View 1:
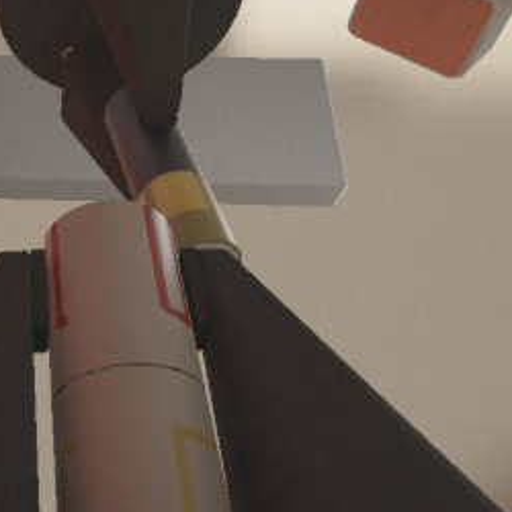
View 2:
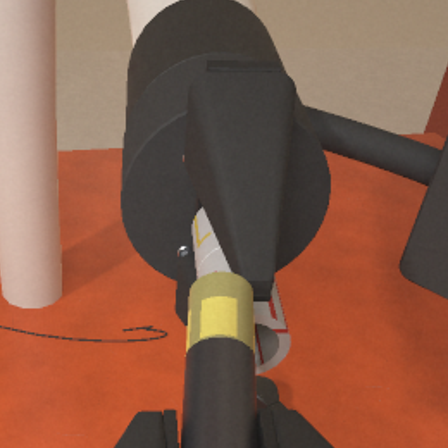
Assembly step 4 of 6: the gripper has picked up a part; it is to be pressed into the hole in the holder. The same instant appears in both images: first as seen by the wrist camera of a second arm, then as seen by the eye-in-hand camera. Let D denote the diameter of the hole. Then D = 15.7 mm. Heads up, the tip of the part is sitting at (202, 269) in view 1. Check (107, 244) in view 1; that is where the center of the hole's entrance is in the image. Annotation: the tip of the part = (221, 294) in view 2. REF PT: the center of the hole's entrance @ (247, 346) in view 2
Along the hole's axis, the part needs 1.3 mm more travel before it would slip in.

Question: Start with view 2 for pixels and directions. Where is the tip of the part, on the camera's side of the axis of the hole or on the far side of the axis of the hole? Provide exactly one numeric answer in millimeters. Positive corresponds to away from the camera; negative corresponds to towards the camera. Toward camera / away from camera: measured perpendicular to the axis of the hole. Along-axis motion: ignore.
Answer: -19
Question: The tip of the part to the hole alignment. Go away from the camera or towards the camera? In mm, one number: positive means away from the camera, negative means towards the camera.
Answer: 19
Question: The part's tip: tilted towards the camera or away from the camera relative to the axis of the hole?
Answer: Towards
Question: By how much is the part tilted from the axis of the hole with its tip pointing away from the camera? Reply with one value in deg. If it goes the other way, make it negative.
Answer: -5
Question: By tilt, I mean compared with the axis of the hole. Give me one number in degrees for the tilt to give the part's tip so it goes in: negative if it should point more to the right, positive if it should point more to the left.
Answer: +7°
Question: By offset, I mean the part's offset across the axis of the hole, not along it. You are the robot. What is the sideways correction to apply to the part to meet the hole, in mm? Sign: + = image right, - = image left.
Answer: +4 mm
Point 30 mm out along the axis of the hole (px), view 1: (92, 125)
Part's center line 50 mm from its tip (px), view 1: (135, 110)
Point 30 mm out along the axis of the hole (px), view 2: (264, 443)
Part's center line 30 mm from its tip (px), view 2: (219, 402)
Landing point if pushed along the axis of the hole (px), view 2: (220, 290)
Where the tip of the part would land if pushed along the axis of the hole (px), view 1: (204, 274)
